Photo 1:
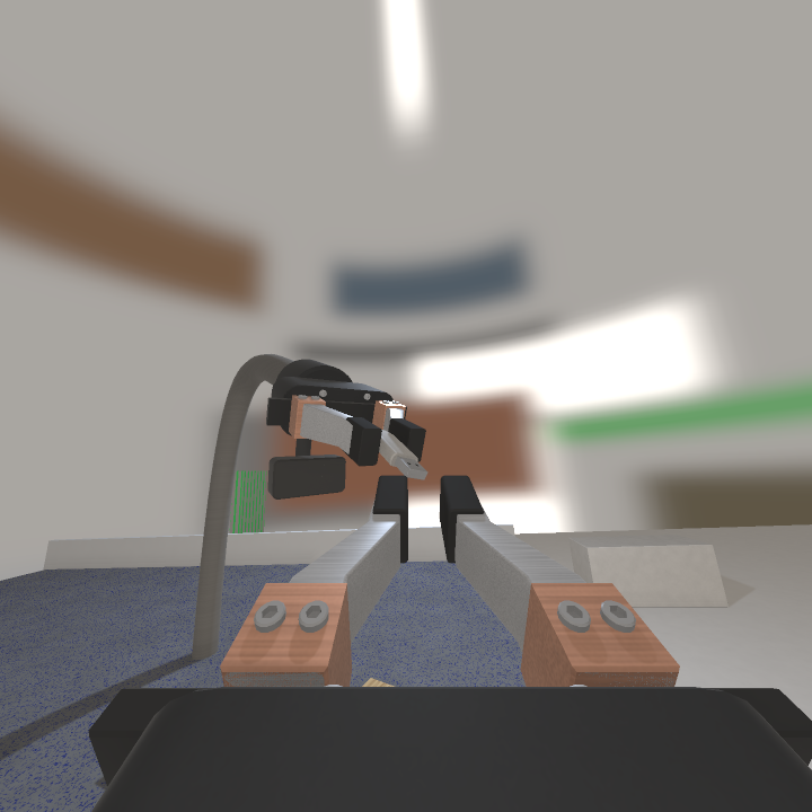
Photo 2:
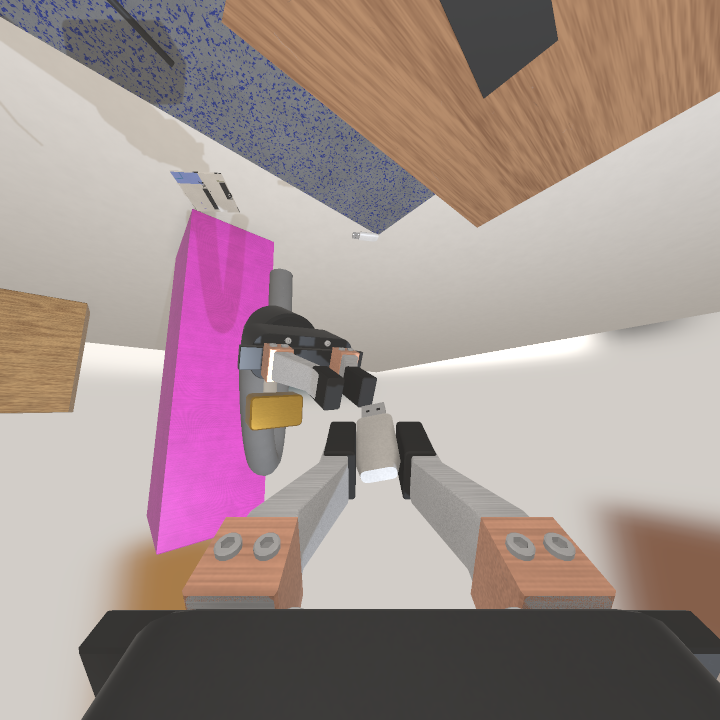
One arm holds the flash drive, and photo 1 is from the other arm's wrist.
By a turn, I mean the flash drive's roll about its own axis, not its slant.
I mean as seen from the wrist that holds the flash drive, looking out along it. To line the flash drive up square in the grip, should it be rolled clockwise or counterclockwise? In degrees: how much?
14° clockwise
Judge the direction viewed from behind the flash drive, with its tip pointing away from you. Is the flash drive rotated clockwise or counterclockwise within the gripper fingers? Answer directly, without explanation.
Counterclockwise
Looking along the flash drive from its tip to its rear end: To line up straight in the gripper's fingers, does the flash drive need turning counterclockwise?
Yes
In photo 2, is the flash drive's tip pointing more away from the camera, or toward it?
Away
